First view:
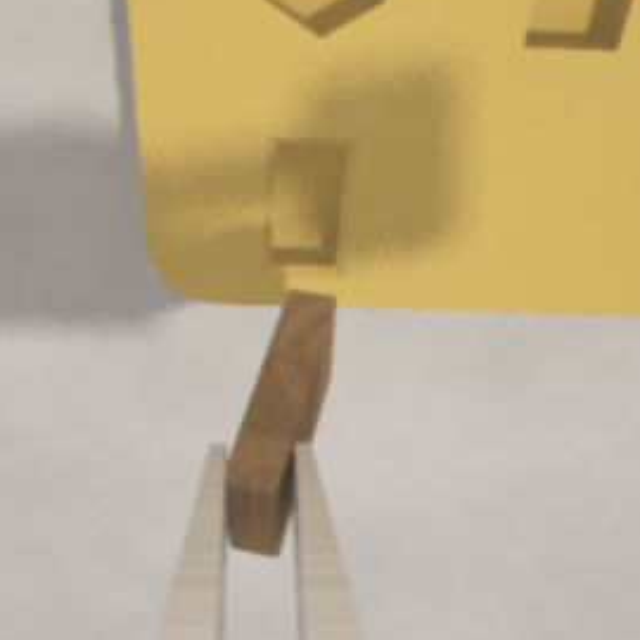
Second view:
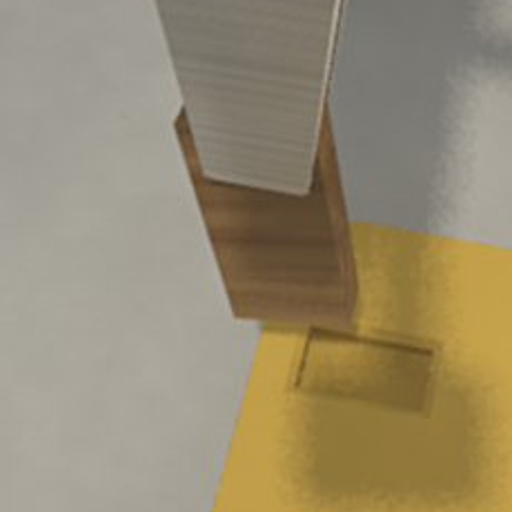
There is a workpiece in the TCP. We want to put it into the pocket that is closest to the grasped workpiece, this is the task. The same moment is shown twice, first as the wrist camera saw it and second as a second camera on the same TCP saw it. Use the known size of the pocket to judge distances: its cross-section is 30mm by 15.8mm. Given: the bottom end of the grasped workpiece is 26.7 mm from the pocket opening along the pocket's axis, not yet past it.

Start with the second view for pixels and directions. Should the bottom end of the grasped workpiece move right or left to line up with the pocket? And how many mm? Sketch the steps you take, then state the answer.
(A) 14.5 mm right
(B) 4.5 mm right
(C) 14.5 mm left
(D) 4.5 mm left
Leading end at (297, 306), pocket at (365, 365)
Gap along the axis ≈ 26.7 mm
Pushed straight in, it lands at (302, 357)
Its miss has a component of 62.8 px left
Scale that way ≈ 4.32 px/mm
Offset = 62.8 / 4.32 = 14.5 mm
=> A
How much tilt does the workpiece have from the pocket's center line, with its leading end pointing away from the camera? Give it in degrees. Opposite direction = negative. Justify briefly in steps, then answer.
If it were straight, the workpiece would be seen about 26° from end-on
It's seen about 43° from end-on
Its tail end leans 43 - 26 = 17° away from the camera, so its leading end points toward the camera
=> -17
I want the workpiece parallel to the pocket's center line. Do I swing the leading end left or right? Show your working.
Leading end at (297, 306)
30 mm back along its center line: (271, 197)
If it were straight, that would be at (290, 232)
The difference has a component of 20.6 px left
At about 5.54 px/mm, that's 20.6 / 5.54 = 3.7 mm
Its tail end leans asin(3.7 / 30) = 7° that way, so its leading end points right
=> Left
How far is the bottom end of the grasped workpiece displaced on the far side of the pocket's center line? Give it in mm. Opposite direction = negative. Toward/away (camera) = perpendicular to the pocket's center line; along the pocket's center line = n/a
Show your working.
The second view: leading end at (297, 306), pocket at (365, 365)
The first view: leading end at (312, 331), pocket at (307, 211)
Let g be the gap along the axis, d the offset away from the second view's camera, and s the offset to the right in the second view
s ≈ -14.6 mm
In the second view it looks 11.0 mm out along the axis: 0.38 g + 0.92 d + 0.08 s = 11.0
In the first view it looks 25.1 mm out along the axis: 0.45 g + 0.07 d - 0.89 s = 25.1
Solving: g = 26.6 mm, d = 2.3 mm
=> 2.3
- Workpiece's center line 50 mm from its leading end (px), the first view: (253, 514)
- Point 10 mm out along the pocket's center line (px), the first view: (309, 233)
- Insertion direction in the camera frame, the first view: [0.00, -0.71, 0.70]
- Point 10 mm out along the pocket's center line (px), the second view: (366, 348)
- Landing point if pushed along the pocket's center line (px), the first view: (307, 268)
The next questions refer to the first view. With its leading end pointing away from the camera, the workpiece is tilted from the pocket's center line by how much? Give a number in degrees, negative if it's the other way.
-9
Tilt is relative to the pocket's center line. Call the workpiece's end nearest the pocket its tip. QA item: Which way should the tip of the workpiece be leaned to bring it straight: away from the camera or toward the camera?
The tip should be leaned 9° away from the camera.
